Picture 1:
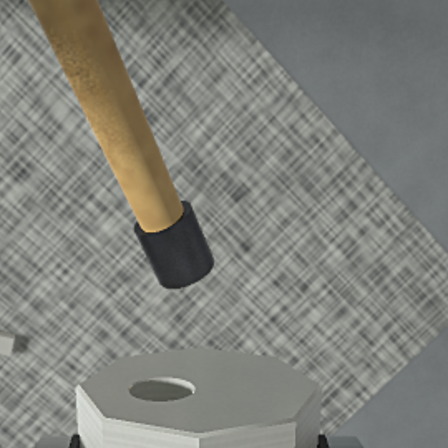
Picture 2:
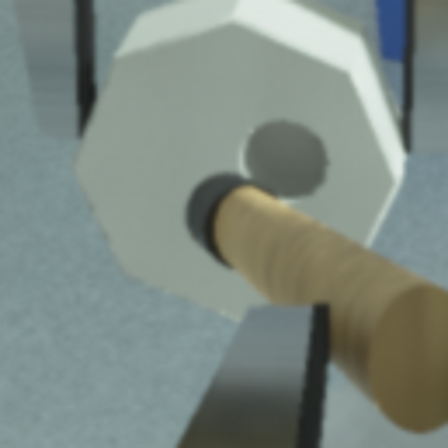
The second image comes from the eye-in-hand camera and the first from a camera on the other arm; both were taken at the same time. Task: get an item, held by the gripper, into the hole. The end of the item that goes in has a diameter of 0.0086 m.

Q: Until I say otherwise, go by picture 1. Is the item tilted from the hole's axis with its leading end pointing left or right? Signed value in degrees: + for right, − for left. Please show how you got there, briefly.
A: Leading end at (187, 272)
30 mm back along its center line: (94, 69)
If it were straight, that would be at (186, 44)
The difference has a component of 90.0 px left
At about 7.98 px/mm, that's 90.0 / 7.98 = 11.3 mm
Its back end leans asin(11.3 / 30) = 22° that way, so its leading end points right
Answer: 22
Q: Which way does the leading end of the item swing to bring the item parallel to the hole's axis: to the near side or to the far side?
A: Near side
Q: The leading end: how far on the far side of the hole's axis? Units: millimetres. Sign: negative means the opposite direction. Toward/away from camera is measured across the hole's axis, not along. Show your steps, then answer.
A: Picture 1: leading end at (187, 272), hole at (161, 388)
Picture 2: leading end at (225, 212), hole at (284, 161)
Let g be the gap along the axis, d the offset away from picture 1's camera, and s the offset to the right in picture 1
s ≈ 4.0 mm
In picture 1 it looks 16.4 mm out along the axis: 0.93 g + 0.36 d - 0.01 s = 16.4
In picture 2 it looks 6.7 mm out along the axis: 0.41 g + 0.87 d + 0.26 s = 6.7
Solving: g = 18.5 mm, d = -2.2 mm
Answer: -2.2
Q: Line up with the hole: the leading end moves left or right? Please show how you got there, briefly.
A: Leading end at (187, 272), hole at (161, 388)
Gap along the axis ≈ 18.4 mm
Pushed straight in, it lands at (188, 393)
Its miss has a component of 26.6 px right
Scale that way ≈ 6.64 px/mm
Offset = 26.6 / 6.64 = 4.0 mm
Answer: Left
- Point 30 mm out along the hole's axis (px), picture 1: (157, 187)
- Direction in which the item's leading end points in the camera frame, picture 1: [0.37, 0.76, 0.54]
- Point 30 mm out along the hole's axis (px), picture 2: (249, 283)
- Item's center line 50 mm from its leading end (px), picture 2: (376, 324)
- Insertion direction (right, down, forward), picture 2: [0.03, -0.39, 0.92]
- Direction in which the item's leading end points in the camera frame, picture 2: [-0.35, -0.14, 0.93]
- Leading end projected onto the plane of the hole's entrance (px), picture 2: (248, 144)
